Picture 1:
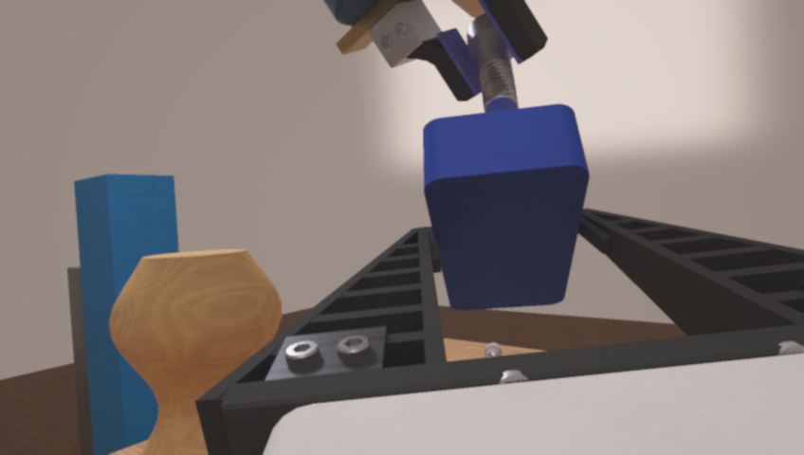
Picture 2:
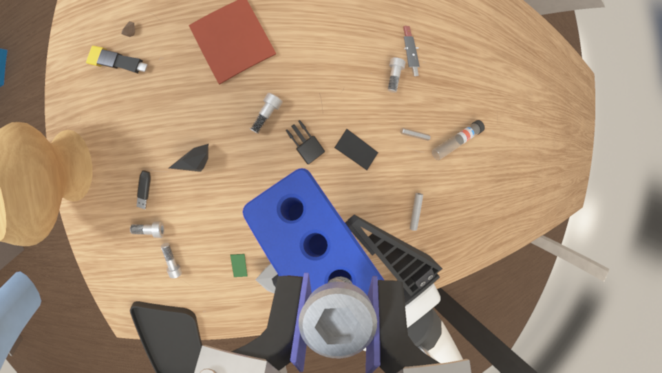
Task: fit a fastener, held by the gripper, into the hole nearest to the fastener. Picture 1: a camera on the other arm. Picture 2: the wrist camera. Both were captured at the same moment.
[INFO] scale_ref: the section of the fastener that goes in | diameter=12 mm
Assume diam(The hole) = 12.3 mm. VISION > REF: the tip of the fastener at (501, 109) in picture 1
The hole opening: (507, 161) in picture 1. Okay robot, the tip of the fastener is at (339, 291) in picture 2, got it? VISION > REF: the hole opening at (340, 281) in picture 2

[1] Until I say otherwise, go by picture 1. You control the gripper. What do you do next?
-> It's lined up and straight, so guide it straight in.
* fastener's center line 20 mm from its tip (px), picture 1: (495, 69)
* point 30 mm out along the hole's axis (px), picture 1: (499, 95)
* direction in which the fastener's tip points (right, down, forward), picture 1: [-0.01, 0.84, -0.54]
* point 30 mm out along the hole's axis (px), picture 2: (339, 294)
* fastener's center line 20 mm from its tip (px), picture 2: (339, 303)
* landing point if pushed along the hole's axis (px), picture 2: (340, 281)
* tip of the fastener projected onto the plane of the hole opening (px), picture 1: (508, 161)
